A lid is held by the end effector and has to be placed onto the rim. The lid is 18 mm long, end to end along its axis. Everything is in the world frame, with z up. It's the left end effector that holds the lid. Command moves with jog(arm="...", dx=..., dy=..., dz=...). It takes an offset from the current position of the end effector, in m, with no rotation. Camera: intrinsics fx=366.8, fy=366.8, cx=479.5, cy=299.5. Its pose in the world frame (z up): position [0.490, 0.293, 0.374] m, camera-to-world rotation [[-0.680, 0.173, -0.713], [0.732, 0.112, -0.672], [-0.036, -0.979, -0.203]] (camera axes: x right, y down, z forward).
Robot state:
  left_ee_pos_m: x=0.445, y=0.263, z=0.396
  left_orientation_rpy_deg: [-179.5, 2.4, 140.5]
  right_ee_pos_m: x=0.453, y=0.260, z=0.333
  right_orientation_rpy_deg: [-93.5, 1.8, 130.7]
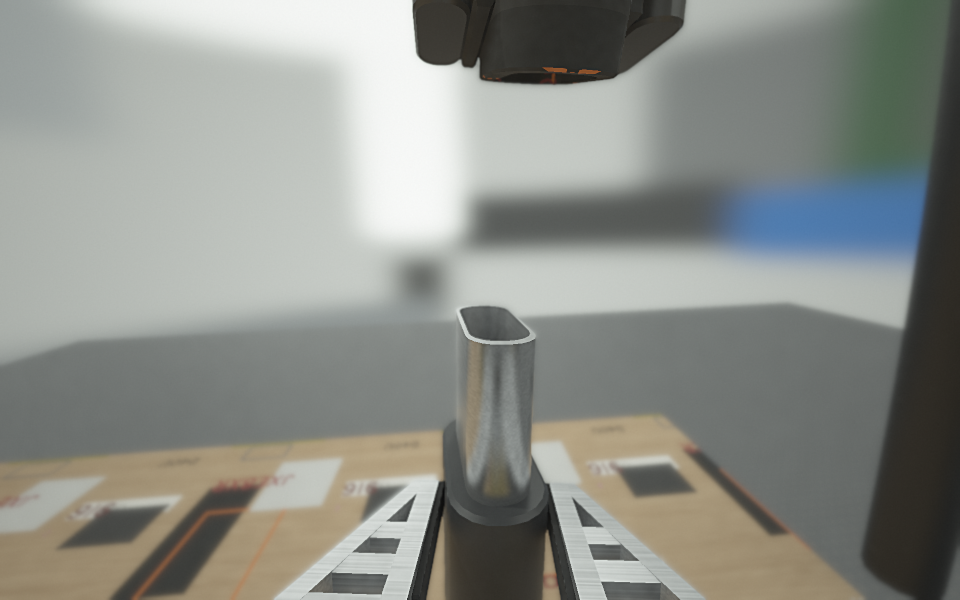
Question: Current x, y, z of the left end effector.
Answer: x=0.445, y=0.263, z=0.396
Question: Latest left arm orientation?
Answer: [-179.5, 2.4, 140.5]
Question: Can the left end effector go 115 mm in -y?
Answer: jog(arm="left", dx=0.000, dy=-0.115, dz=0.000)
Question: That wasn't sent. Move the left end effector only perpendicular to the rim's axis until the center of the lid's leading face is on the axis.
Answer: jog(arm="left", dx=0.005, dy=-0.003, dz=0.000)
